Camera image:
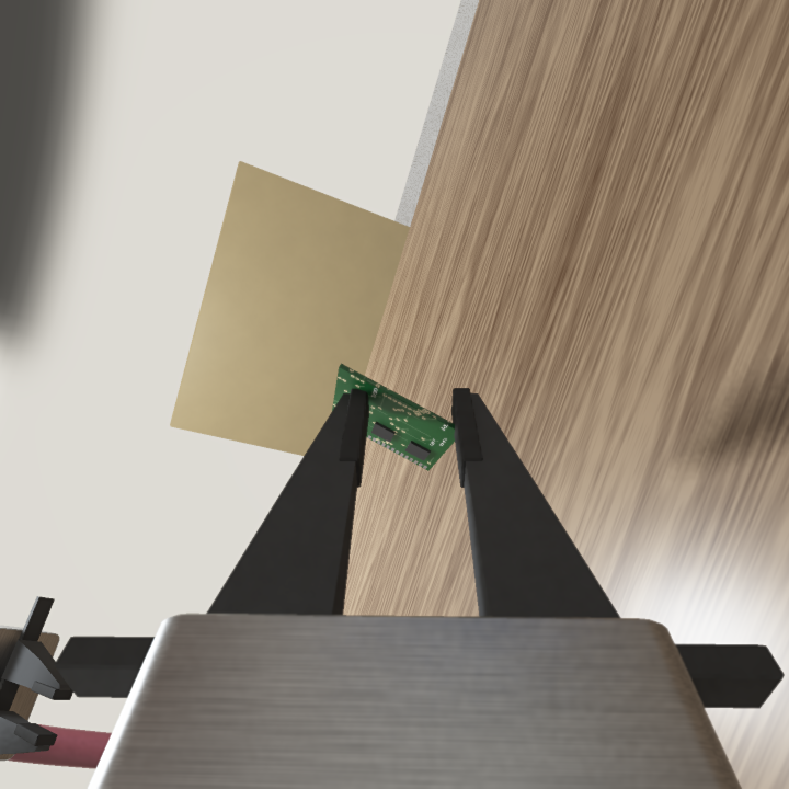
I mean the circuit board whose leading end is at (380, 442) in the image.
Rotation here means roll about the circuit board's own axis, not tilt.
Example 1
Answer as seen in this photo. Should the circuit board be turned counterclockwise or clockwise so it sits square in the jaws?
counterclockwise
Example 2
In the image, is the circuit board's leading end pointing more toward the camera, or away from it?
away
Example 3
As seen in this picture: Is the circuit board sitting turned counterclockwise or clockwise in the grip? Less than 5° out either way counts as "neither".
clockwise
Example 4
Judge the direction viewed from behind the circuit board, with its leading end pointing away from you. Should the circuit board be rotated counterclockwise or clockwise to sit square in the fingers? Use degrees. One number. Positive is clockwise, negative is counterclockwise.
-26
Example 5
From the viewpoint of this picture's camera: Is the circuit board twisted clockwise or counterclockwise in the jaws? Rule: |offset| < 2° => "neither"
clockwise
